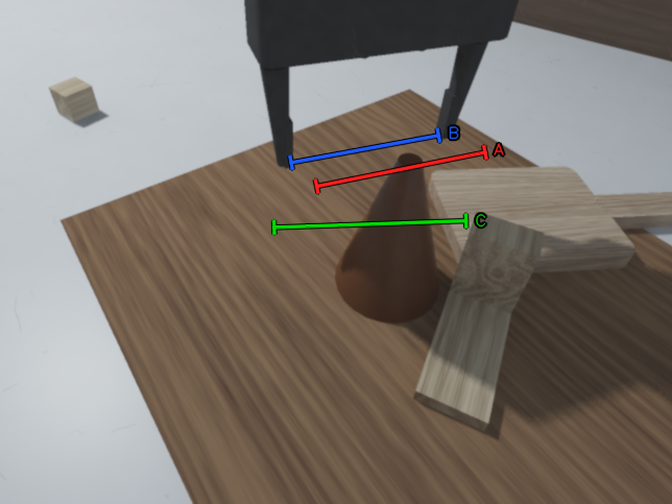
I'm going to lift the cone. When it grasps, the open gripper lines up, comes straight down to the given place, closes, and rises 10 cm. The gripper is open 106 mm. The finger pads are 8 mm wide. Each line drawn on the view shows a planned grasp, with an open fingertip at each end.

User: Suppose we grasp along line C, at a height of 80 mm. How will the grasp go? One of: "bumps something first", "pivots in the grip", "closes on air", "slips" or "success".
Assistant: closes on air
